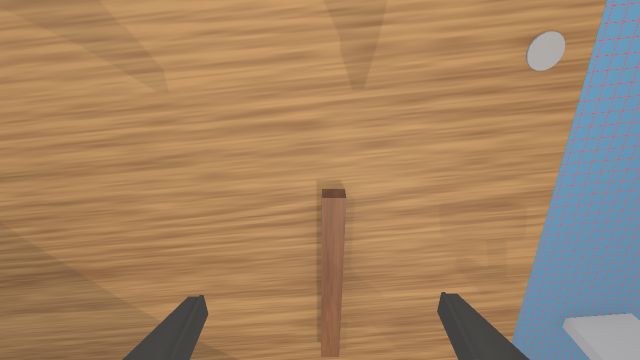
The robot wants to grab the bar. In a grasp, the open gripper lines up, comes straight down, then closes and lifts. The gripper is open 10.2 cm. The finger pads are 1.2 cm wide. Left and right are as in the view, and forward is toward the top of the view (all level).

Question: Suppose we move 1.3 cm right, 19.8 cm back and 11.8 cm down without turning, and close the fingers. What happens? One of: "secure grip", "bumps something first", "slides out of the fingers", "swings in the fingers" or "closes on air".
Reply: secure grip

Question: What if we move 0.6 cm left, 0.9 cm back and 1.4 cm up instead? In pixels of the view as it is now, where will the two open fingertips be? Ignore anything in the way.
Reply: (182, 347) and (433, 345)

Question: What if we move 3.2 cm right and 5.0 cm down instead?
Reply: (289, 235) and (460, 233)

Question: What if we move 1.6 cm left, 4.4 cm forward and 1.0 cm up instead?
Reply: (126, 237) and (424, 233)

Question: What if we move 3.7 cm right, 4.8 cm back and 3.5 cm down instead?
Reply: (298, 313) and (463, 311)
